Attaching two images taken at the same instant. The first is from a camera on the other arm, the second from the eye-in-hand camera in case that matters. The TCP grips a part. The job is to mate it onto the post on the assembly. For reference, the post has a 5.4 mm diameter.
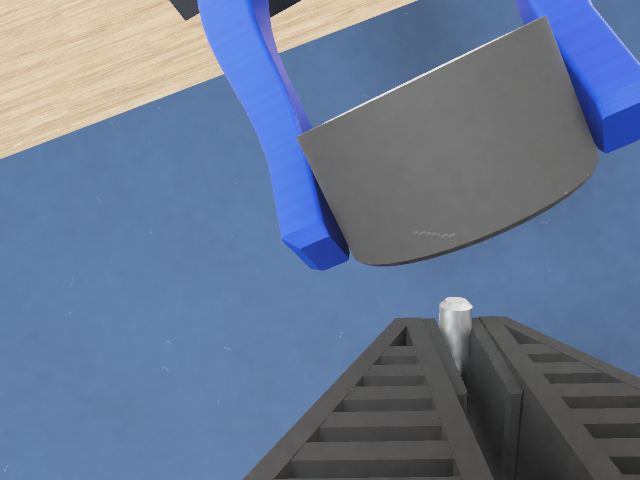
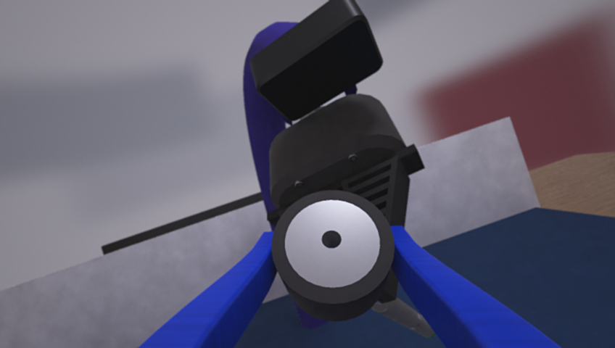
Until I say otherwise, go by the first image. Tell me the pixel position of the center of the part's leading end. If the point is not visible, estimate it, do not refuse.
(468, 208)

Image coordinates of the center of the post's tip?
(456, 300)

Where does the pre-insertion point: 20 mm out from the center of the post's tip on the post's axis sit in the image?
(461, 182)

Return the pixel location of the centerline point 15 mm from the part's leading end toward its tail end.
(430, 120)

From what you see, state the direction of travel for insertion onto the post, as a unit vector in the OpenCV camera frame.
[0.01, 0.97, 0.23]

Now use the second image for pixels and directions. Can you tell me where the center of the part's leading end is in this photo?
(333, 265)

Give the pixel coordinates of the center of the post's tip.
(354, 283)

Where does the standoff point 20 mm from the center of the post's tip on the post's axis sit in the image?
(332, 270)

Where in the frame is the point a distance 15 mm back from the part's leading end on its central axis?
(332, 248)

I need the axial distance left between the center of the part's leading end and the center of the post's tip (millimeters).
16

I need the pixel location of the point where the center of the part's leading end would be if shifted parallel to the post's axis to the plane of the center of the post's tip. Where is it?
(351, 276)

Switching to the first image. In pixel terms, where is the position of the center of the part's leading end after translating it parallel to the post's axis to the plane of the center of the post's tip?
(463, 306)

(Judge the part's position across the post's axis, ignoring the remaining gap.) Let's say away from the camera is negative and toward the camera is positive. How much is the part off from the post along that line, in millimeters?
+3 mm

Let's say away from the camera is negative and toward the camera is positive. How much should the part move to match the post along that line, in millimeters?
-3 mm

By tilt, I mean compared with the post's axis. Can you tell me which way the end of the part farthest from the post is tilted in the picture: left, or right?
Left

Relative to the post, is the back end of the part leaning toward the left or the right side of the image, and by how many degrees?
Toward the left side, 24 degrees

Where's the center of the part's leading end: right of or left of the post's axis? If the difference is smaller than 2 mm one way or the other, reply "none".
none

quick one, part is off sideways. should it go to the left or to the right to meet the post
to the left

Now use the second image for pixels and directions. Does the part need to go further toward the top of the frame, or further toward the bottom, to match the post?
Further toward the bottom

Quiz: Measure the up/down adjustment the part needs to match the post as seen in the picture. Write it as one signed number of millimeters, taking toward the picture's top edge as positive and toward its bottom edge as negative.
-3 mm
